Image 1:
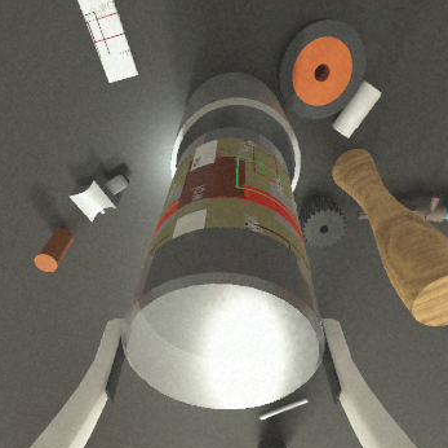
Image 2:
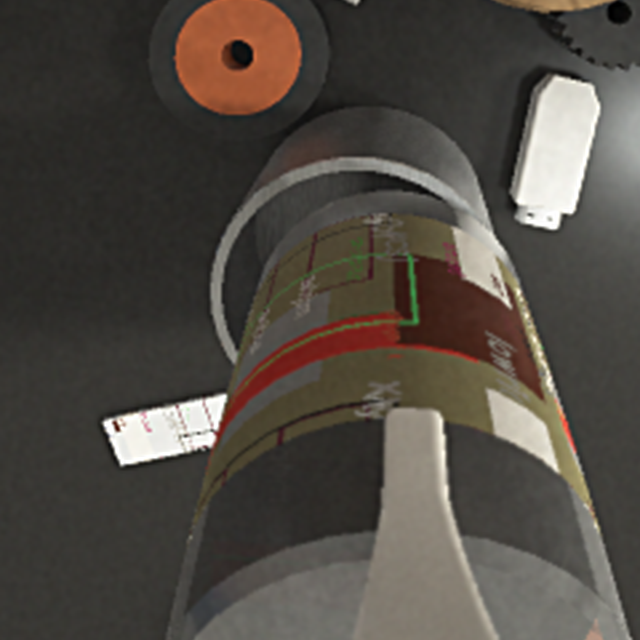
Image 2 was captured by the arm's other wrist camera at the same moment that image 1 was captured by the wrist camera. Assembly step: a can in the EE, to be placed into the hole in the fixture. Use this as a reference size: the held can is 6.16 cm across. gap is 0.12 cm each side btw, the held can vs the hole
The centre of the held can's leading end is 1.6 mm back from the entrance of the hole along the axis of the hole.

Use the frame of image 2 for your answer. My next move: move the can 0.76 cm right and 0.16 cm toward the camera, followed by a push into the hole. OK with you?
Not yet. That move goes the wrong way. Tilt the can's tail end 2° toward the camera, pivoting on its leading end. Move the can 0.76 cm left and 0.16 cm toward the camera. Then guide it straight in.
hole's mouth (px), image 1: (235, 170)
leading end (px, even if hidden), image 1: (231, 185)
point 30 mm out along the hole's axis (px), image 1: (237, 194)
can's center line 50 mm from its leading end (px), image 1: (228, 234)
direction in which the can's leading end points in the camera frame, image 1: [0.04, -0.67, 0.74]
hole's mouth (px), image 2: (356, 301)
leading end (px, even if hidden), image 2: (388, 313)
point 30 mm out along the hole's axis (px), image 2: (349, 356)
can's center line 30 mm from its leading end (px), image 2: (390, 375)
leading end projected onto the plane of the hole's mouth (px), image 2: (388, 310)
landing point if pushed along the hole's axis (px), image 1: (231, 184)

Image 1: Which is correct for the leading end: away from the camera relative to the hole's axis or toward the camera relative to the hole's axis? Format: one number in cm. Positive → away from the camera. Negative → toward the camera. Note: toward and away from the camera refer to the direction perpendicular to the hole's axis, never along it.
0.74

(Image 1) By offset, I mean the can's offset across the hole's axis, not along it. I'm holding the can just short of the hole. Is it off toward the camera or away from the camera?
It's off away from the camera.
